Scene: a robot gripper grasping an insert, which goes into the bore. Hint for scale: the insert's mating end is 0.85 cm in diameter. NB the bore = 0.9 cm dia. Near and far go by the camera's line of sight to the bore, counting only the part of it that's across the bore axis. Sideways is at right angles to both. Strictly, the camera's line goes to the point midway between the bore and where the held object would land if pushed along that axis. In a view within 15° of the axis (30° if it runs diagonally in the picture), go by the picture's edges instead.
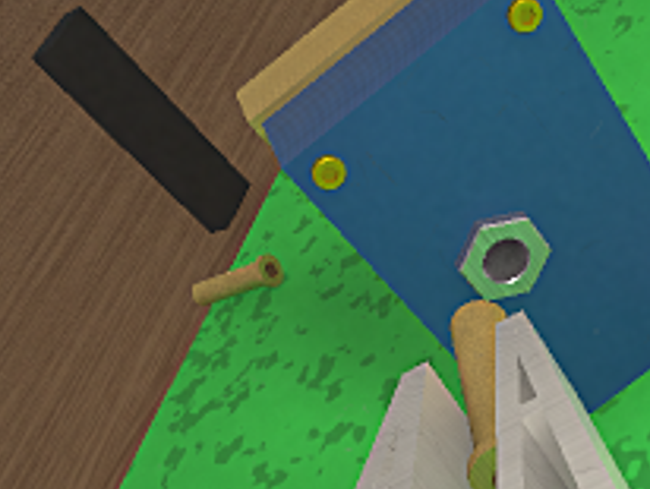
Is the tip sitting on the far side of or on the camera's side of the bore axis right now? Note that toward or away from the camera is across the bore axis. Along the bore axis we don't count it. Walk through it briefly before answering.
Tip at (478, 325), bore at (506, 261)
Gap along the axis ≈ 37.9 mm
Pushed straight in, it lands at (409, 215)
Its miss has a component of 93.1 px towards the camera
Scale that way ≈ 4.76 px/mm
Offset = 93.1 / 4.76 = 19.6 mm
Answer: camera's side
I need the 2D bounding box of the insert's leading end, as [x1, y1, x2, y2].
[450, 300, 507, 349]
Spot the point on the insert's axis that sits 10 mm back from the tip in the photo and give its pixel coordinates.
(488, 364)
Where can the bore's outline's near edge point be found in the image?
(495, 244)
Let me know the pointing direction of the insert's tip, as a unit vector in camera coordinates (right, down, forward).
[-0.14, -0.57, 0.81]
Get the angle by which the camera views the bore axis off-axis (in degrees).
34
